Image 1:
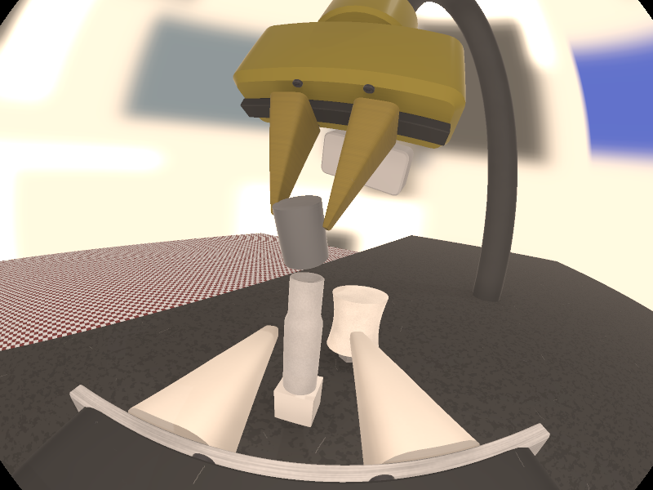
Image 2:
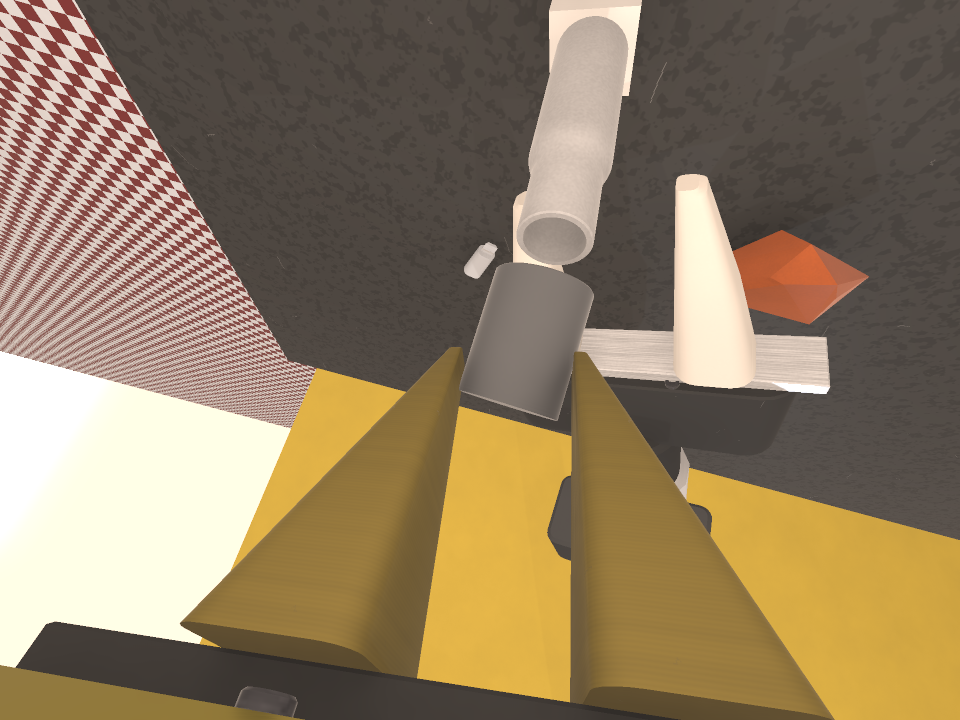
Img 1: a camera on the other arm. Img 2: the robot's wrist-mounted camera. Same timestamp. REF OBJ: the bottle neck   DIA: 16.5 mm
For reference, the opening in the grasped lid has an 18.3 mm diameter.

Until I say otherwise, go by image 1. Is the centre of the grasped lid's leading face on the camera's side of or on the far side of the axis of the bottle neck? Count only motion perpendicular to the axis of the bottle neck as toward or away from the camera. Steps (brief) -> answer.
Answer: Image 1: leading end at (306, 257), bottle neck at (307, 277)
Image 2: leading end at (544, 283), bottle neck at (554, 240)
Let g be the gap along the axis, d the offset away from image 1's camera, and s the offset to the right in image 1
s ≈ -1.2 mm
In image 1 it looks 8.7 mm out along the axis: 0.95 g + 0.3 d = 8.7
In image 2 it looks 8.7 mm out along the axis: 0.74 g - 0.61 d - 0.28 s = 8.7
Solving: g = 9.8 mm, d = -1.9 mm
=> camera's side
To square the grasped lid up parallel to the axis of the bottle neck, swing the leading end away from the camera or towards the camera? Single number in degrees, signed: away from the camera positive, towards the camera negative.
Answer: -16
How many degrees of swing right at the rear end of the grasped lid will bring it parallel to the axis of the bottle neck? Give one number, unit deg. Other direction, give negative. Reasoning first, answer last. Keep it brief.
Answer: Leading end at (306, 257)
20 mm back along its center line: (299, 216)
If it were straight, that would be at (310, 214)
The difference has a component of 10.2 px left
At about 2.28 px/mm, that's 10.2 / 2.28 = 4.5 mm
Its rear end leans asin(4.5 / 20) = 13° that way, so its leading end points right
=> 13
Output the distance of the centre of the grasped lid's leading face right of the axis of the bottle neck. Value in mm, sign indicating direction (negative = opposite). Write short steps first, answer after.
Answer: Leading end at (306, 257), bottle neck at (307, 277)
Gap along the axis ≈ 9.7 mm
Pushed straight on, it lands at (304, 278)
Its miss has a component of 2.5 px left
Scale that way ≈ 2.12 px/mm
Offset = 2.5 / 2.12 = 1.2 mm
=> -1.2
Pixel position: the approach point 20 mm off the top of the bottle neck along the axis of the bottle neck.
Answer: (310, 235)
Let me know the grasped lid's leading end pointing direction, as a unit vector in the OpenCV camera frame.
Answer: [0.11, 0.90, 0.42]
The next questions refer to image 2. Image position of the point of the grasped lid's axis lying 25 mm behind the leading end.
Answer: (509, 397)
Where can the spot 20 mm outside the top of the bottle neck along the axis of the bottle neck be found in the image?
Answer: (538, 319)
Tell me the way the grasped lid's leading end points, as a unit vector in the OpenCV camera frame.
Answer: [0.30, -0.95, 0.09]
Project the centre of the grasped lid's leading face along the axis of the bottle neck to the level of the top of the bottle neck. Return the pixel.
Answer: (551, 247)
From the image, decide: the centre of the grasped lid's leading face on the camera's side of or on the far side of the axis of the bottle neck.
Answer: far side
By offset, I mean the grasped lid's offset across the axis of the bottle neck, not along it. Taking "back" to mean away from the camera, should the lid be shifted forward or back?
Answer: forward
